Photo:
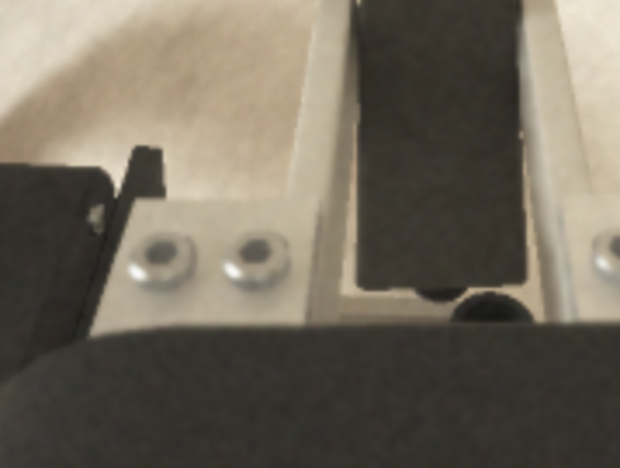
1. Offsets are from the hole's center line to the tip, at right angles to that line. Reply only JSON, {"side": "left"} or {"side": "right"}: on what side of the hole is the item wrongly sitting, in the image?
{"side": "left"}
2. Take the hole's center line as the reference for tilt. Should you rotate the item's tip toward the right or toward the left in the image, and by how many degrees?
Toward the left, 3°
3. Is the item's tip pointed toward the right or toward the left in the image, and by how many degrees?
Toward the right, 3°
